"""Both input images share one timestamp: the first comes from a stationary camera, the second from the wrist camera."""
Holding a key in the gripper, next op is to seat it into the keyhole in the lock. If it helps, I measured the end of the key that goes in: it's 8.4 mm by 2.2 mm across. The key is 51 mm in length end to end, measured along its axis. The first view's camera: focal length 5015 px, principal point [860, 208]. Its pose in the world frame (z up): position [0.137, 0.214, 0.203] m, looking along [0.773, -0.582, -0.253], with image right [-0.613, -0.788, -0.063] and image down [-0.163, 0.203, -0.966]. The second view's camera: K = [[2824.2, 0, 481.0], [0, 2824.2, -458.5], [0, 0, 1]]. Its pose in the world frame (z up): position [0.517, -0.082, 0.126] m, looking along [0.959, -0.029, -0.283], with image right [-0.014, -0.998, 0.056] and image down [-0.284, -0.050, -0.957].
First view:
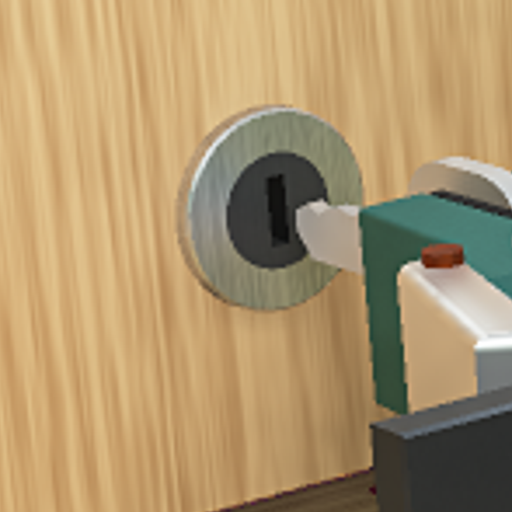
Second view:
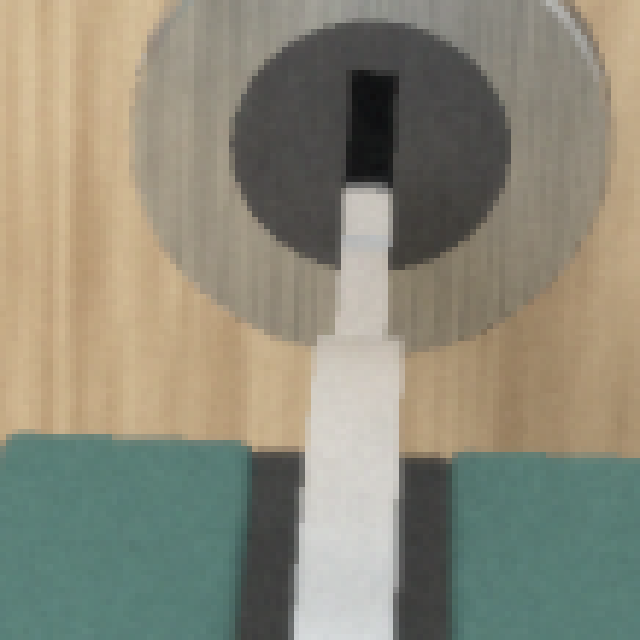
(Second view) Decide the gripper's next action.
It's lined up and straight, so guide it straight in.
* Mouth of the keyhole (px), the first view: [277, 210]
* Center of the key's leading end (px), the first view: [304, 218]
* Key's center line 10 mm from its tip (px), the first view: [348, 232]
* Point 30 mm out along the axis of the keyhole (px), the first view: [413, 252]
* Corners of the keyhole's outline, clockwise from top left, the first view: [265, 177], [283, 173], [289, 243], [272, 247]
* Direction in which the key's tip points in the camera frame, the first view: [-0.61, -0.16, 0.77]
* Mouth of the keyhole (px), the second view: [370, 148]
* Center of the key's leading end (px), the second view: [367, 208]
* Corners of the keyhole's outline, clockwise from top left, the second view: [349, 70], [399, 72], [390, 224], [342, 222]
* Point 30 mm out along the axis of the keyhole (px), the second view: [353, 506]
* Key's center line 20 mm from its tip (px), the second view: [354, 449]
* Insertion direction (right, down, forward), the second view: [-0.01, -0.28, 0.96]
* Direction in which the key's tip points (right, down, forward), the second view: [-0.01, -0.28, 0.96]
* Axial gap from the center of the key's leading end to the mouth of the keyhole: 6.1 mm
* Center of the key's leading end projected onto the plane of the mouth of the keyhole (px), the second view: [370, 148]
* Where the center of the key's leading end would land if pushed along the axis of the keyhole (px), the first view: [277, 210]
